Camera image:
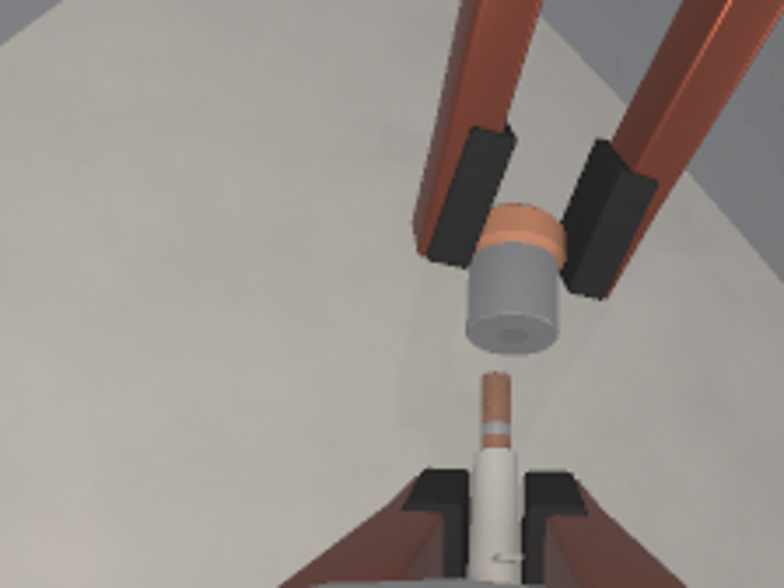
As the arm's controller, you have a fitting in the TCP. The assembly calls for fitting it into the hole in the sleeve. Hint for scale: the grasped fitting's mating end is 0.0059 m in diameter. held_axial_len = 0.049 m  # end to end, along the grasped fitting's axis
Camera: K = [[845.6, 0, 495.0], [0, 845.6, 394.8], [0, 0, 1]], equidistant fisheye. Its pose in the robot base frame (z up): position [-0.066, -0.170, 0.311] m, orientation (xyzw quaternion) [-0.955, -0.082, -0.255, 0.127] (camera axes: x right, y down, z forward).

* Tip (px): (496, 377)
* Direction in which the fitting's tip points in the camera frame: [0.01, -0.94, 0.35]

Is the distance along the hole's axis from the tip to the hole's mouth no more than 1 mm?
No
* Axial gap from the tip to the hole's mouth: 11 mm
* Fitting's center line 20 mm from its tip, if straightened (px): (494, 474)
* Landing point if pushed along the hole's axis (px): (497, 329)

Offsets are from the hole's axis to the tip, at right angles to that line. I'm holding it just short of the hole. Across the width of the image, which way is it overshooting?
To the left.

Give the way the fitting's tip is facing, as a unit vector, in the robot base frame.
[-0.04, 0.99, -0.10]

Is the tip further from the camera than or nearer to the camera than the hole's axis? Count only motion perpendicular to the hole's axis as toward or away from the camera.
Nearer

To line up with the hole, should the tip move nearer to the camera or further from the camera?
Further

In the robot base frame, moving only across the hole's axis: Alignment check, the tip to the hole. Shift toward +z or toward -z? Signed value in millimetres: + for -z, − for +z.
1

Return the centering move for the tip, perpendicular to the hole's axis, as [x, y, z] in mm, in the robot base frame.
[4.0, -0.1, -0.7]

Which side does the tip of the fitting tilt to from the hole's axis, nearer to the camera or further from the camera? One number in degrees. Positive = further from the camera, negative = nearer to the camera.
-3
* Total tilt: 3°
